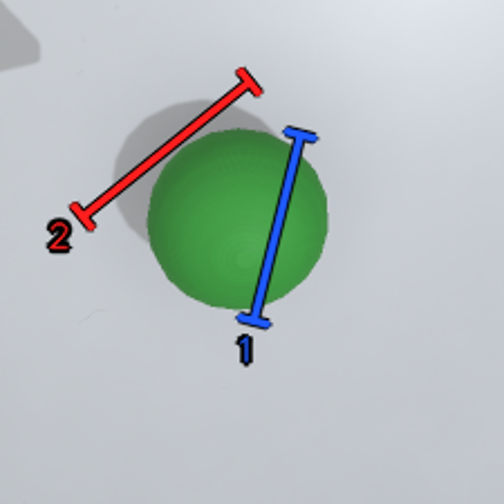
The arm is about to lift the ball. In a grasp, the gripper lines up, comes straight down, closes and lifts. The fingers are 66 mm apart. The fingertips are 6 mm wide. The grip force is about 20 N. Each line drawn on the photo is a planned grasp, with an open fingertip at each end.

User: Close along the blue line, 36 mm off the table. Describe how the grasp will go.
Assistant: It's held firmly, and lifts cleanly.
